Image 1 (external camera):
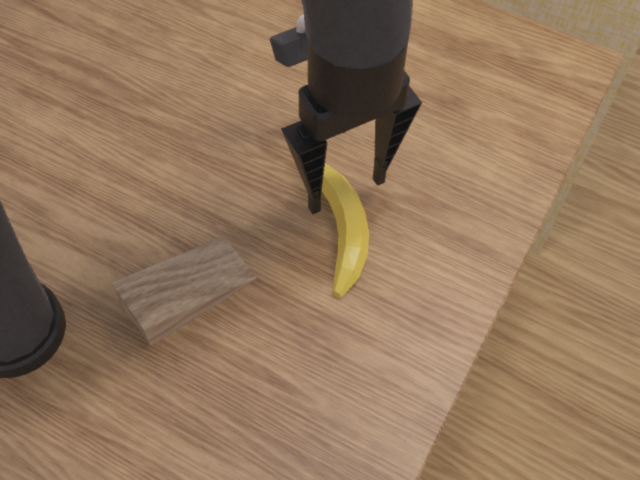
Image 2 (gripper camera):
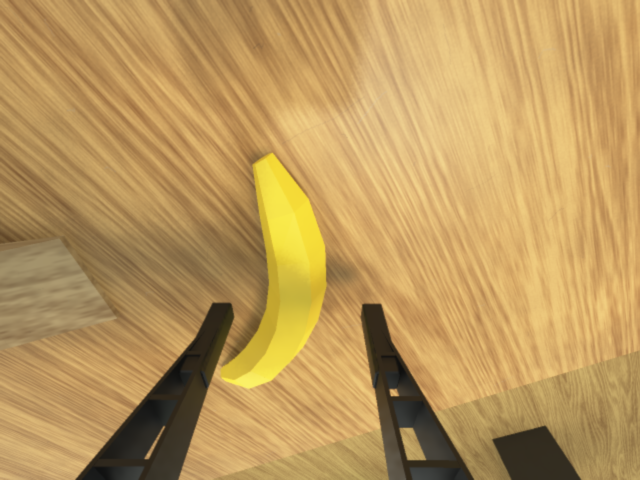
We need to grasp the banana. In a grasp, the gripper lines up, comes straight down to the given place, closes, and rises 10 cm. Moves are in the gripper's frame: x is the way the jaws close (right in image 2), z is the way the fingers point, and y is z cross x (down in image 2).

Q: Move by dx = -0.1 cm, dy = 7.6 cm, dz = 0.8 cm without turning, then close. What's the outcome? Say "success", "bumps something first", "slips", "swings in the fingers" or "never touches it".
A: bumps something first
